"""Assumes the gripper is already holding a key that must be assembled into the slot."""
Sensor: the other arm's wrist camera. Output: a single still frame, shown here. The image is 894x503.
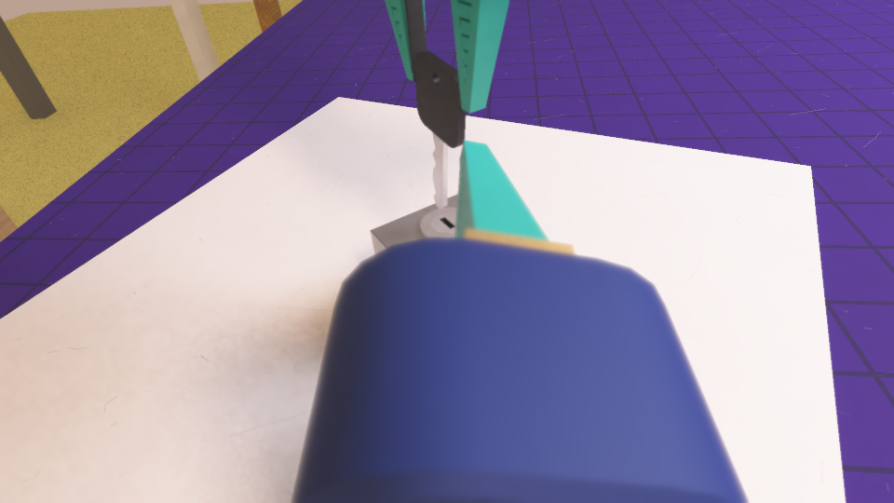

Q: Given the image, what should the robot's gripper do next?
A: Swing the key's tail end 4 deg left and 6 deg away from the camera, pivoting on its leading end. Move the key 2.5 mm right and 0.8 mm away from the camera. Then push it straight in.
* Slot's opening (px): [447, 223]
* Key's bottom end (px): [439, 206]
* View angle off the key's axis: 49 deg
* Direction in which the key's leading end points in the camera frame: [-0.01, 0.70, 0.72]
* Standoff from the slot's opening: 9.1 mm
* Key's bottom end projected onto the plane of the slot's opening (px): [441, 224]
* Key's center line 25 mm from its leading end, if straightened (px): [435, 151]
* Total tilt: 7 deg
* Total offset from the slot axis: 2.6 mm
